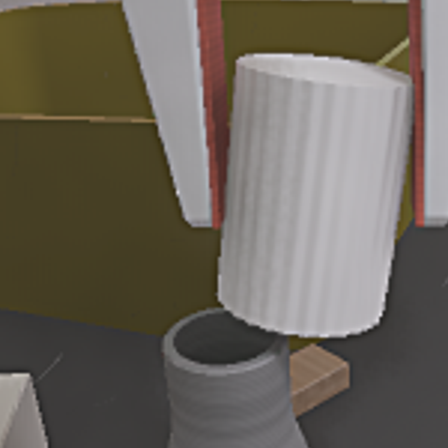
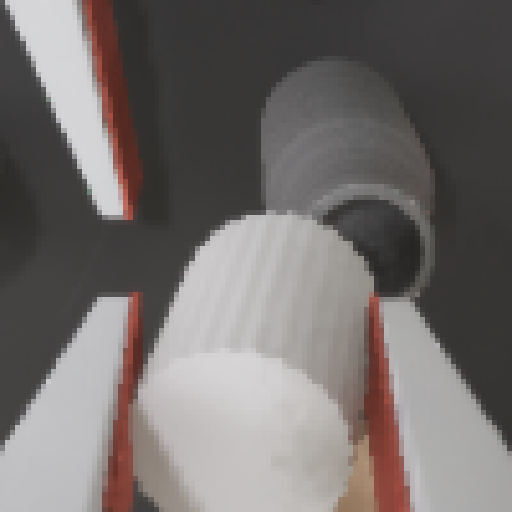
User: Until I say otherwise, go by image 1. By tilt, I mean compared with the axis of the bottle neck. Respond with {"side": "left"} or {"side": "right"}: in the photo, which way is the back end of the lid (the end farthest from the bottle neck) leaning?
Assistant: {"side": "right"}
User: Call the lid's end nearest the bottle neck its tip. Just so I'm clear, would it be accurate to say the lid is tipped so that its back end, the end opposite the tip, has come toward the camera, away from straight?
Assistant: No
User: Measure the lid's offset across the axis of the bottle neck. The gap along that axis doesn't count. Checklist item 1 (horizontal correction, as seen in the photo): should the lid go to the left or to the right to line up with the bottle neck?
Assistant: Left
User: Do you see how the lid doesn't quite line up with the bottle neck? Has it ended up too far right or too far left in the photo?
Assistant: It's ended up too far right.
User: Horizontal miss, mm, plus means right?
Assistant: 10 mm
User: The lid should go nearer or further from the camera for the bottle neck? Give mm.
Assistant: Nearer, 3 mm.
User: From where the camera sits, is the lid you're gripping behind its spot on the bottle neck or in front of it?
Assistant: Behind
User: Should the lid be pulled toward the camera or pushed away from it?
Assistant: pulled
